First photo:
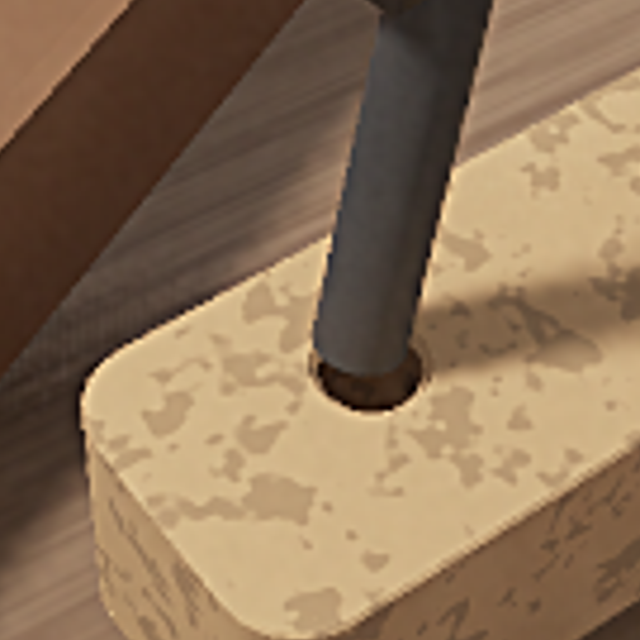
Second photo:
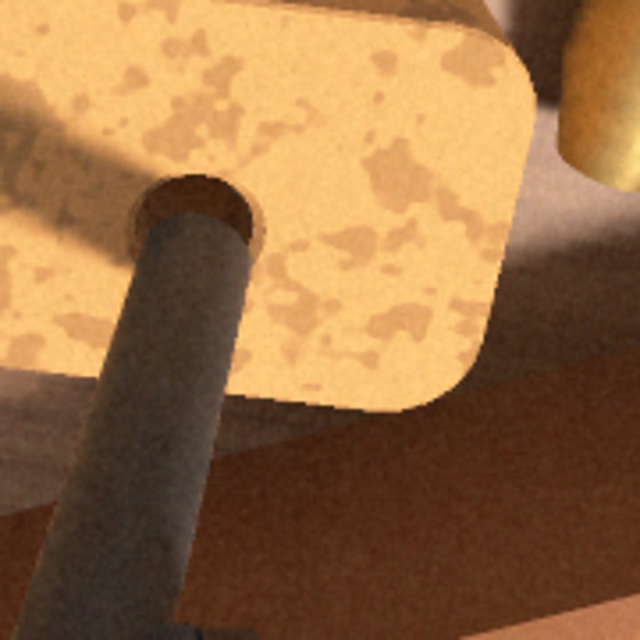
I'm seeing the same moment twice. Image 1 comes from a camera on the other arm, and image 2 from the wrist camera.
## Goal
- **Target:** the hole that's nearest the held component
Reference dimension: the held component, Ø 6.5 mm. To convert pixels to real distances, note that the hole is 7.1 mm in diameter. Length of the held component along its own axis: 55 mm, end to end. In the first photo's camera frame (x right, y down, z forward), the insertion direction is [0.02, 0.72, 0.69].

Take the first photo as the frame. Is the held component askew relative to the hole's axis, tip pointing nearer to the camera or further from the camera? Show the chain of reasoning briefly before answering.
Tip at (357, 346)
20 mm back along its center line: (415, 101)
If it were straight, that would be at (363, 134)
The difference has a component of 42.0 px further from the camera
At about 11.66 px/mm, that's 42.0 / 11.66 = 3.6 mm
Its rear end leans asin(3.6 / 20) = 10° that way, so its tip points nearer to the camera
=> nearer

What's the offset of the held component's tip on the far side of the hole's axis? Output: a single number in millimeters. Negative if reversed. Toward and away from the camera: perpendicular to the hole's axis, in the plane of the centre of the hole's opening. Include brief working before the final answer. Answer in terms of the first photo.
The first photo: tip at (357, 346), hole at (370, 364)
The second photo: tip at (197, 257), hole at (195, 232)
Let g be the gap along the axis, d the offset away from the first photo's camera, and s the offset to the right in the first photo
s ≈ -0.9 mm
In the first photo it looks 1.1 mm out along the axis: 0.63 g + 0.78 d = 1.1
In the second photo it looks -0.1 mm across the axis (right is positive): -0.82 d - 0.57 s = -0.1
Solving: g = 0.8 mm, d = 0.7 mm
=> 0.7

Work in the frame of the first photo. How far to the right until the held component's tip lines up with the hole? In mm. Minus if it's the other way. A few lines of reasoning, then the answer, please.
Tip at (357, 346), hole at (370, 364)
Gap along the axis ≈ 0.8 mm
Pushed straight in, it lands at (357, 354)
Its miss has a component of 13.3 px to the left
Scale that way ≈ 15.01 px/mm
Offset = 13.3 / 15.01 = 0.9 mm
=> 0.9

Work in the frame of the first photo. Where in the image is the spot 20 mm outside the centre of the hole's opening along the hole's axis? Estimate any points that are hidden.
(377, 153)

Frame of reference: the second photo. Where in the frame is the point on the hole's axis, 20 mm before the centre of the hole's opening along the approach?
(231, 457)

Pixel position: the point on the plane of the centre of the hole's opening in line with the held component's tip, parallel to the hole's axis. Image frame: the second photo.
(196, 249)
